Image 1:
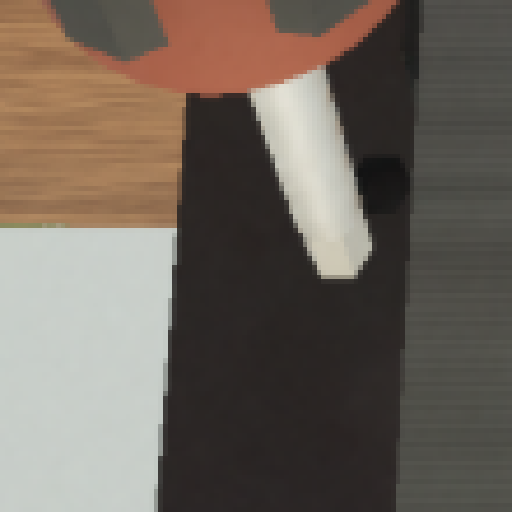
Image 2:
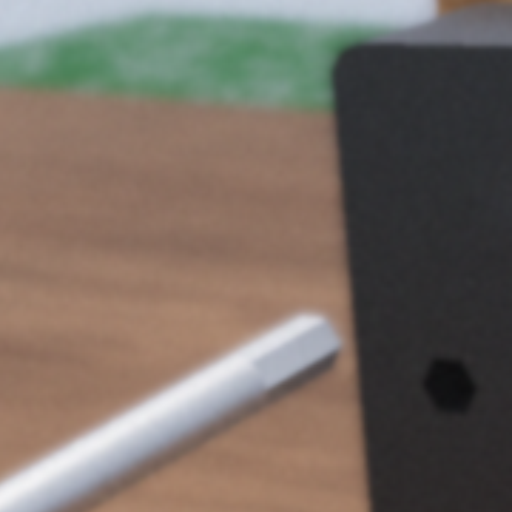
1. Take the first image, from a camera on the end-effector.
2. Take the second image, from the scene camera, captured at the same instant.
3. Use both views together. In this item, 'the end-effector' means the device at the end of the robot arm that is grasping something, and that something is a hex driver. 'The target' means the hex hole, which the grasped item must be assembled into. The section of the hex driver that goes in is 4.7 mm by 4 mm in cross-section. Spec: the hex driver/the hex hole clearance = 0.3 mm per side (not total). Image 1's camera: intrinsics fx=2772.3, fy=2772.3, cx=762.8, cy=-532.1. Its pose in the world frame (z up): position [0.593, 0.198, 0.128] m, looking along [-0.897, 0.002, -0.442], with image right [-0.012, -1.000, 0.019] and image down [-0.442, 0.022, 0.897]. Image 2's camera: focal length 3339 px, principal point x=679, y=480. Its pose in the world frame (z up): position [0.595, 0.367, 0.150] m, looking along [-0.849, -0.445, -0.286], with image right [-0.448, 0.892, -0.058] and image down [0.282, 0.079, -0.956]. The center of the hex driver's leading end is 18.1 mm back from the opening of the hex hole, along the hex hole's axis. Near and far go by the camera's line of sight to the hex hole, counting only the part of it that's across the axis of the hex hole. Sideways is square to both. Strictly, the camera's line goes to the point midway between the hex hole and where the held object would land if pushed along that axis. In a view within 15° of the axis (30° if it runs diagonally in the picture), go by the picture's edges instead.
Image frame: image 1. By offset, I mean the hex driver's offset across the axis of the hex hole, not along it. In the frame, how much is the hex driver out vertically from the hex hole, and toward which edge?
8 mm, toward the bottom edge
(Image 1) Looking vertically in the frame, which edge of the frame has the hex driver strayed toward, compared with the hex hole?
The bottom edge
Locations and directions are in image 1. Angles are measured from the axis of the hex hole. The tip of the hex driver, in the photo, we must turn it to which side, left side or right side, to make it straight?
right
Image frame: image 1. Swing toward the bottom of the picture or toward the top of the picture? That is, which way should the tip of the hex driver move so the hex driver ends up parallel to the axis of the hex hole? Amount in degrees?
up, 5 degrees
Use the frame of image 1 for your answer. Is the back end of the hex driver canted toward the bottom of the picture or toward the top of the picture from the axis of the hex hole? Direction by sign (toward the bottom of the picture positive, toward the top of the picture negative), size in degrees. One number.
-5
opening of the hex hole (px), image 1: x=380, y=184
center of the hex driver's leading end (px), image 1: x=340, y=249
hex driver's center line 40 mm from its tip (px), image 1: x=280, y=57
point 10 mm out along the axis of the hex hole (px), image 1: x=362, y=156
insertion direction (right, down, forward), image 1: [0.01, 0.44, 0.90]
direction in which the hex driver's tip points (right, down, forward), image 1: [-0.04, 0.52, 0.85]
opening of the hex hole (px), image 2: x=449, y=386
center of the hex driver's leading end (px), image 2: x=319, y=341
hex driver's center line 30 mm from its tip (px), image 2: x=66, y=486
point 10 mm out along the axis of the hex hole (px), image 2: x=384, y=419
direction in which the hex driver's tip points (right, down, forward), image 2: [0.49, -0.36, 0.79]
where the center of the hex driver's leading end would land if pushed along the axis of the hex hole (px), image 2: x=442, y=285
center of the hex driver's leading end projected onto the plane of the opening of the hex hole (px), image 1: x=375, y=294
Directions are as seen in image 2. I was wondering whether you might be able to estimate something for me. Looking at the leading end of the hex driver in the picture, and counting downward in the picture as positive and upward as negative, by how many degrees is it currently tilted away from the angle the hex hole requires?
-3°
